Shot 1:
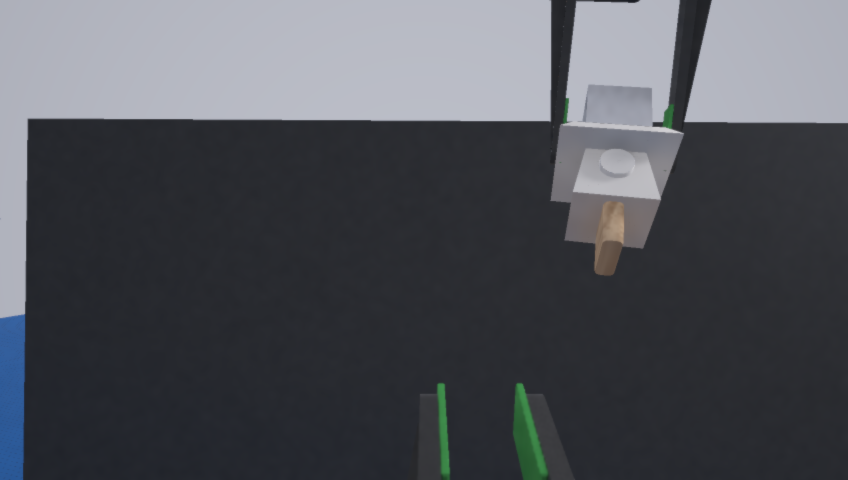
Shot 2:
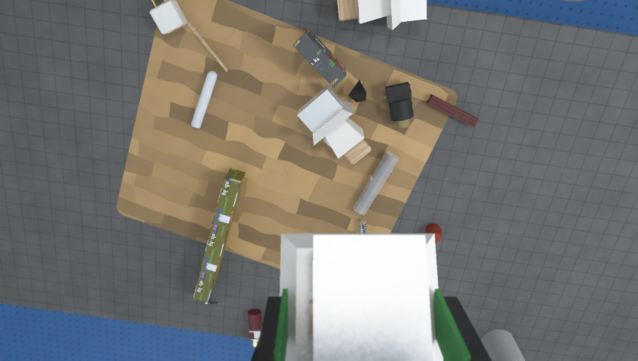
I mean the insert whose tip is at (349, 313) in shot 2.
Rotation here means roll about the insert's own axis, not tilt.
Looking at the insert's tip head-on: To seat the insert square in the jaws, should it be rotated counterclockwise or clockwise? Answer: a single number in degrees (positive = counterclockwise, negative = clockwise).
0
